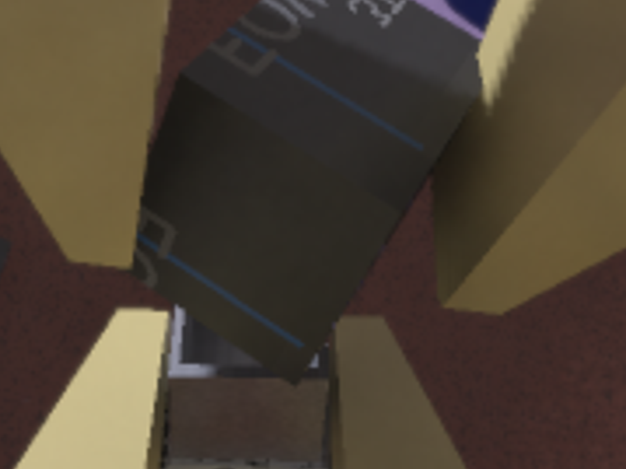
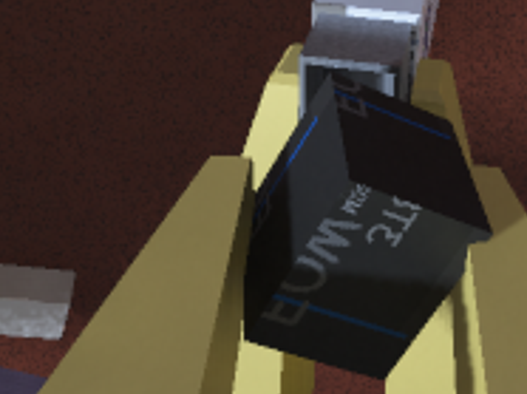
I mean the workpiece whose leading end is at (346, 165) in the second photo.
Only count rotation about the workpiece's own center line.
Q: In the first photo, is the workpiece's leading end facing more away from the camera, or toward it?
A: away
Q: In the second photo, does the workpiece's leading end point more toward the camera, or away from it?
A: away
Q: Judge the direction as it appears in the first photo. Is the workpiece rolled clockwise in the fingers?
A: yes
